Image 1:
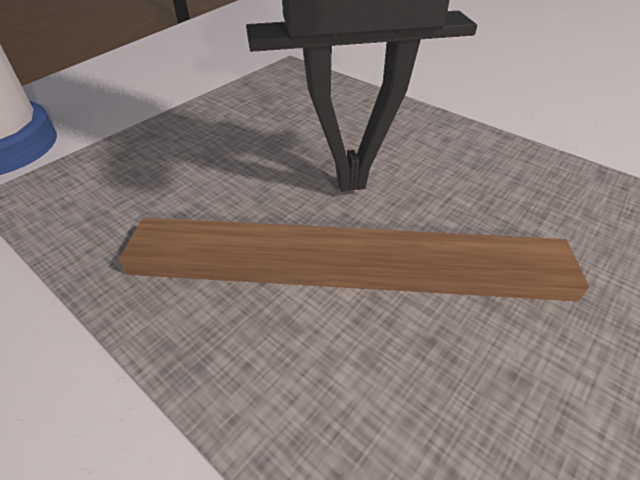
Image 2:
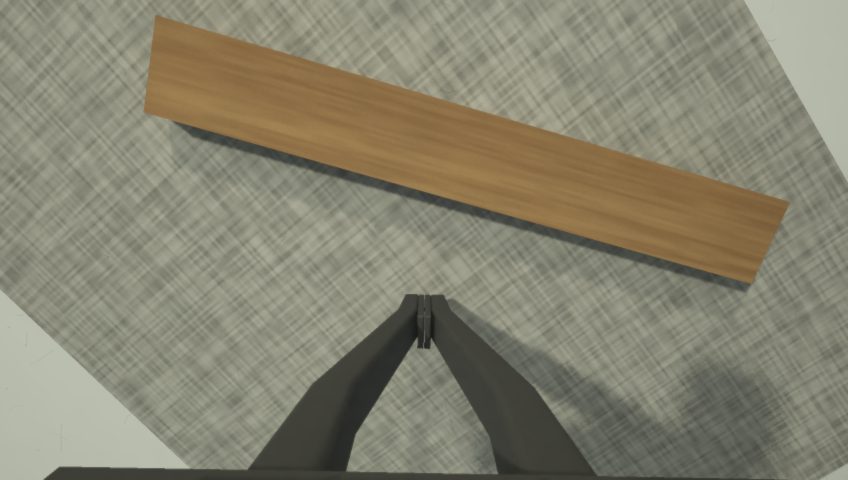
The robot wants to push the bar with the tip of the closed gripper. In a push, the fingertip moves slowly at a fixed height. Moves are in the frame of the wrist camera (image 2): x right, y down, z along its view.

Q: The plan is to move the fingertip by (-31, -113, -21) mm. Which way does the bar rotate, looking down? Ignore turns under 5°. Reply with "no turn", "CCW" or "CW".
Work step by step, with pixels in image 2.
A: The push goes from (424, 308) to (345, 30).
In image 2, it goes mostly up.
The center of mass is at (470, 158).
The push's line passes left of the center of mass.
Pushing up, left of the center of mass, turns it clockwise.
Answer: CW
